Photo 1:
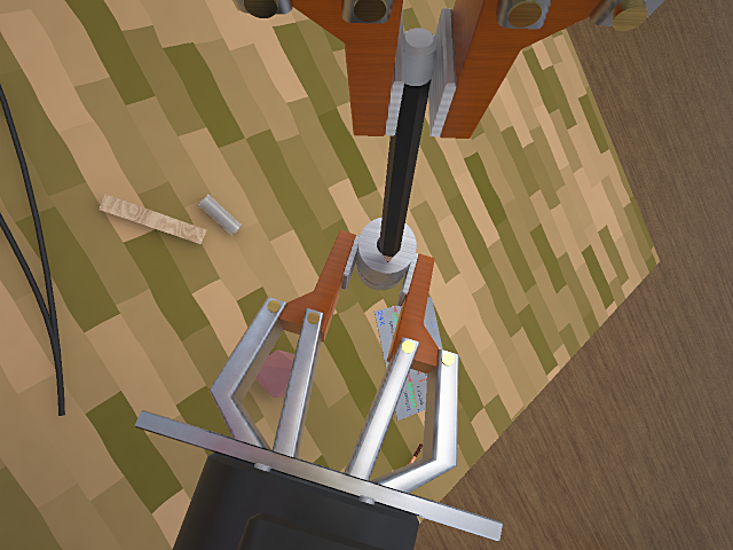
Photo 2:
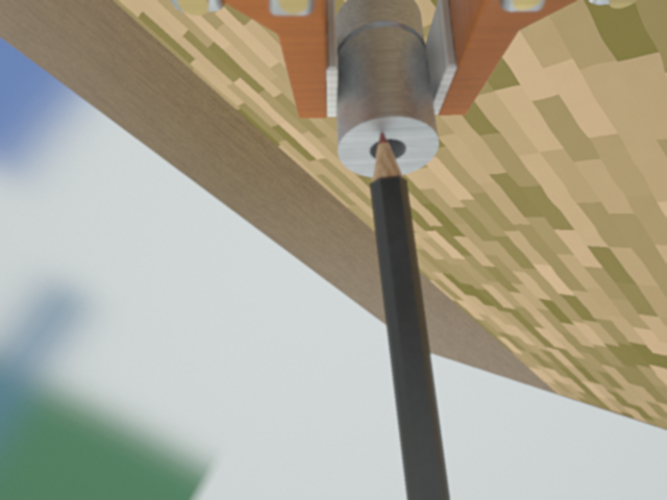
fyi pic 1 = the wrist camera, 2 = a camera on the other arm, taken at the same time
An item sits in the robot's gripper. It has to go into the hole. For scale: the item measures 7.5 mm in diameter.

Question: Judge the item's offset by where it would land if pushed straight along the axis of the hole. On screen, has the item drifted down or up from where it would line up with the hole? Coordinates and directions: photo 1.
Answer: Down

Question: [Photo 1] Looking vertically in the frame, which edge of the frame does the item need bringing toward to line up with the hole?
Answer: The top edge

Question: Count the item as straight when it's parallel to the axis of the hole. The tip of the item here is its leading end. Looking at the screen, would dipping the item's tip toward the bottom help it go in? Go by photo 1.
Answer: No

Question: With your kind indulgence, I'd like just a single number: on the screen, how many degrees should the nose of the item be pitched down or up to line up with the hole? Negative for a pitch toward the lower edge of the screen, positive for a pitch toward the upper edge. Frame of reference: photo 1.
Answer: +13.4°

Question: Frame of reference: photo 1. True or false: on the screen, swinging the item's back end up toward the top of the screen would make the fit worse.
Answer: True
